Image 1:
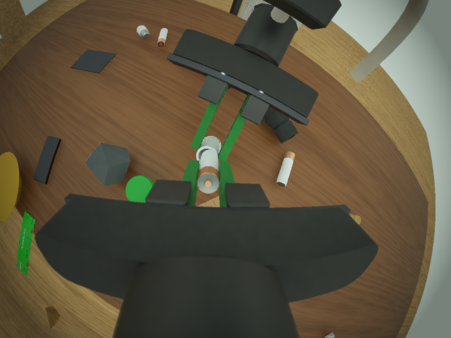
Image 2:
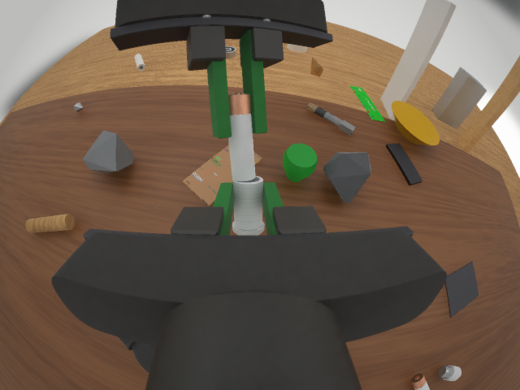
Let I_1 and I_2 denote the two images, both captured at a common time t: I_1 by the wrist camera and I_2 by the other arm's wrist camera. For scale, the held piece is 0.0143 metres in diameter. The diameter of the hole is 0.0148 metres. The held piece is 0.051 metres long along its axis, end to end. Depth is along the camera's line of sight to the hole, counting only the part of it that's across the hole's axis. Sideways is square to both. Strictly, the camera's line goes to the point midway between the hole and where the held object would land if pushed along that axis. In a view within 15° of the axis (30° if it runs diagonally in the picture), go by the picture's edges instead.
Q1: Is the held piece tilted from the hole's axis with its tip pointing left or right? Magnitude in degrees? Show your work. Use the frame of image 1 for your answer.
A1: Tip at (209, 157)
50 mm back along its center line: (208, 183)
If it were straight, that would be at (200, 184)
The difference has a component of 6.9 px right
At about 1.65 px/mm, that's 6.9 / 1.65 = 4.2 mm
Its tail end leans asin(4.2 / 50) = 5° that way, so its tip points left
Answer: left, 5°
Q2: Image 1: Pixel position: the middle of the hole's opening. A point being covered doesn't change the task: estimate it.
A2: (206, 156)
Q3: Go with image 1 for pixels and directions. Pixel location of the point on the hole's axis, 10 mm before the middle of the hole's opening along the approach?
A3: (205, 160)
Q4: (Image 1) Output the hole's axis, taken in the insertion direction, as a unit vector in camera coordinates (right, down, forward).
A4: [0.03, -0.39, 0.92]
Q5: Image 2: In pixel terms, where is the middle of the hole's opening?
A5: (248, 178)
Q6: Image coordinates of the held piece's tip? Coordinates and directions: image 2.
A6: (244, 178)
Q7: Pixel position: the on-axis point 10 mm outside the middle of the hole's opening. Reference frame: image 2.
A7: (248, 163)
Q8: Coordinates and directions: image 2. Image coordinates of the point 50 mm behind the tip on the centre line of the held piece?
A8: (237, 95)
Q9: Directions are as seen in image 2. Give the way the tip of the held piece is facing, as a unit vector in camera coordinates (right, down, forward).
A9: [0.06, 0.92, 0.39]
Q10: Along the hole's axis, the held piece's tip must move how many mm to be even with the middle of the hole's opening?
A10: 0.8 mm
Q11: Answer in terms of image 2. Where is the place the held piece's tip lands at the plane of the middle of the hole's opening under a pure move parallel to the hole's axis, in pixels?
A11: (244, 179)
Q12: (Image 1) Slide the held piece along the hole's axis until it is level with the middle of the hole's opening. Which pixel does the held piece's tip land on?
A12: (209, 157)
